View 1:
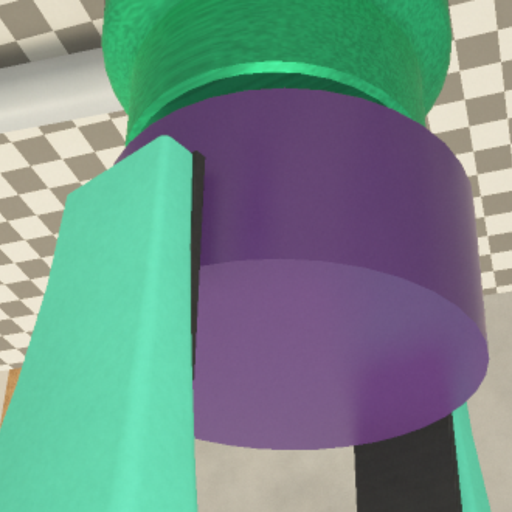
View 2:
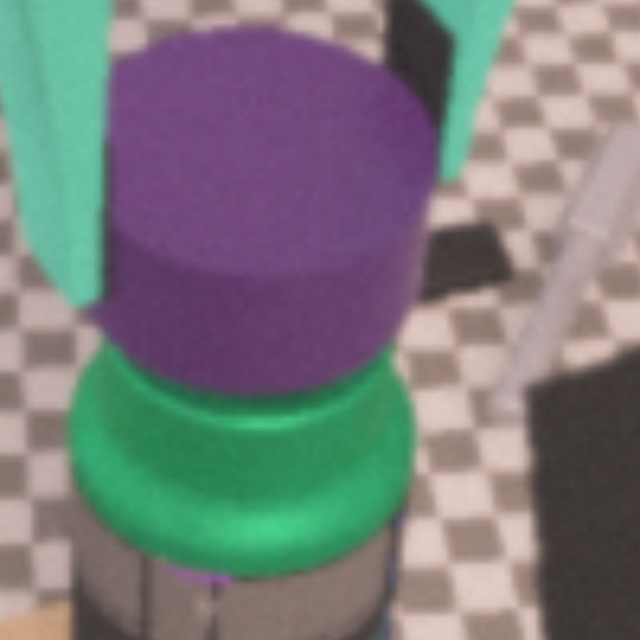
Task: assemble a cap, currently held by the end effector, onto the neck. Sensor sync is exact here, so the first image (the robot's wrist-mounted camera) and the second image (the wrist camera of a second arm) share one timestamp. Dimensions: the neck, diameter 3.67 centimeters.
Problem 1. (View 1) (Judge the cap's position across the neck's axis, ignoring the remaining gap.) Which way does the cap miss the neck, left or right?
right
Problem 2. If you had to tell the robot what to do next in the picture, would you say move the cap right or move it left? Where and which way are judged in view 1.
I'd say move it left.
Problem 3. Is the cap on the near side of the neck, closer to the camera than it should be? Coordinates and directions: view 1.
Yes
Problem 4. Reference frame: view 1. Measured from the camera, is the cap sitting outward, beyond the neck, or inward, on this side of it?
Inward
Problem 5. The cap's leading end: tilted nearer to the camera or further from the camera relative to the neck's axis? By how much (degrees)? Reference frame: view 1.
nearer, 1°
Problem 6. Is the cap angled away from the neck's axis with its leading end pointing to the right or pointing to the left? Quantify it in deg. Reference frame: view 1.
right, 1°
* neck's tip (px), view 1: (276, 184)
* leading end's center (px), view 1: (288, 221)
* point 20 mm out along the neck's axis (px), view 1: (275, 325)
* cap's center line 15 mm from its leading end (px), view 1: (285, 333)
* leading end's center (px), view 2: (246, 264)
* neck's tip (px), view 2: (250, 312)
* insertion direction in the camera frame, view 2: [-0.05, 0.69, 0.72]
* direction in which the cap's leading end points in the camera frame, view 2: [-0.06, 0.68, 0.73]
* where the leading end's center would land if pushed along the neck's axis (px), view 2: (243, 302)
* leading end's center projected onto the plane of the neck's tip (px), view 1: (288, 177)
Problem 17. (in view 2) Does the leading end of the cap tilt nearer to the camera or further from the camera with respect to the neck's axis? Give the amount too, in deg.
further, 1°
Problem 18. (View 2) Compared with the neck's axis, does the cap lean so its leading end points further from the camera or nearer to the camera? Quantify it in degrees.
further, 1°
